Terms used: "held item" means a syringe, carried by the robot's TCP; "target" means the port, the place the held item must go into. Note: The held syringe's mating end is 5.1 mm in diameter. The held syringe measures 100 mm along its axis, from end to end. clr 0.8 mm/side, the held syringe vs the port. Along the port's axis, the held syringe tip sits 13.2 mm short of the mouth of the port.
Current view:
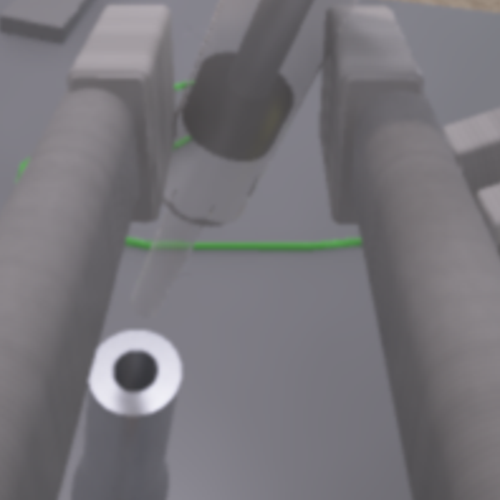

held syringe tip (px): [145, 303]
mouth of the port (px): [135, 370]
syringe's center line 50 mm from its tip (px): [280, 13]
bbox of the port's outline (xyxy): [111, 349, 159, 392]
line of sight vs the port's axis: 33 deg
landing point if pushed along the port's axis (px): [137, 363]
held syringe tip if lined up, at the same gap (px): [143, 310]
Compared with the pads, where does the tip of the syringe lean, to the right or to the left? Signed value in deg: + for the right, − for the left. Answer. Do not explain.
-20
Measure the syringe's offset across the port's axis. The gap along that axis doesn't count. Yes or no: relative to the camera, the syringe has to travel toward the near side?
Yes
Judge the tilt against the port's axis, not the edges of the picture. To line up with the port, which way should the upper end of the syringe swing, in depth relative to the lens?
Away from the lens
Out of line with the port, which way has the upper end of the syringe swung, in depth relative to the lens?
Toward the lens
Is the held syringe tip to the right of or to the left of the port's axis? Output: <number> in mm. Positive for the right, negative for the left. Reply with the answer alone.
+0.1
